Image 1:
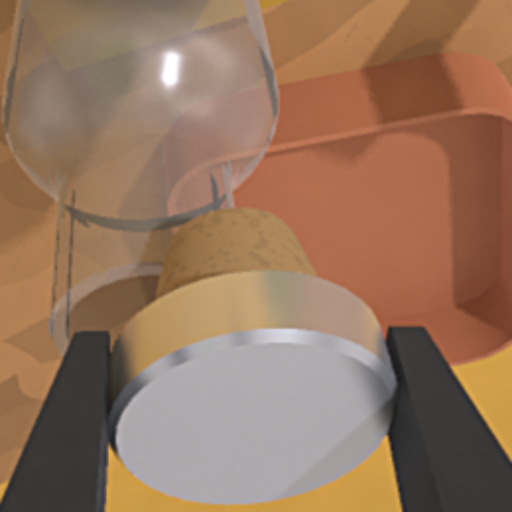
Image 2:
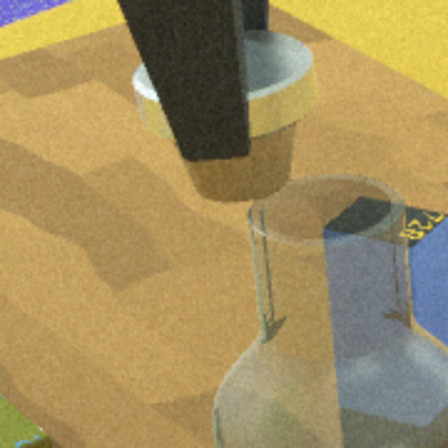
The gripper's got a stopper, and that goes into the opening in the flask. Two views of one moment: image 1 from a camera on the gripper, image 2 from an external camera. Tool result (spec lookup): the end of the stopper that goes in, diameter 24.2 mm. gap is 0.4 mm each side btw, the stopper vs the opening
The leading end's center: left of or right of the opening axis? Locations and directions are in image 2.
left
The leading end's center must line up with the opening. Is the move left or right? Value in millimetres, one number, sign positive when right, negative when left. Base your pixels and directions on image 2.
15.3
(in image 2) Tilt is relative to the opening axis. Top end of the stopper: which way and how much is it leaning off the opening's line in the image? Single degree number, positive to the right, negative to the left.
-3°
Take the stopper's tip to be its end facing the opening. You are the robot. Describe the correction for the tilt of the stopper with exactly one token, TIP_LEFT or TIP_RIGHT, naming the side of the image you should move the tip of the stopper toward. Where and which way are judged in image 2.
TIP_LEFT
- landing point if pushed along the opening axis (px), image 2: (243, 183)
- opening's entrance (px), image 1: (150, 327)
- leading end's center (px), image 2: (242, 180)
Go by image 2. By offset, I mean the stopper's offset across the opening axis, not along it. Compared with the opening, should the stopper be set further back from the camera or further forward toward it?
Further forward
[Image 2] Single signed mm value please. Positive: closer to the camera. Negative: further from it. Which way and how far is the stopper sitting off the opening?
-13.6
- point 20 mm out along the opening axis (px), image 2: (317, 113)
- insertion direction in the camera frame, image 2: [0.00, 0.86, 0.51]
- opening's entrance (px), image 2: (326, 207)
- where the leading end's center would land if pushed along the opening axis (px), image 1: (231, 250)
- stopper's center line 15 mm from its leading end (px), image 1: (245, 350)
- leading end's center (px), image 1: (231, 254)
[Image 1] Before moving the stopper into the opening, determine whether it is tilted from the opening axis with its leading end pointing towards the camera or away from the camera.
away
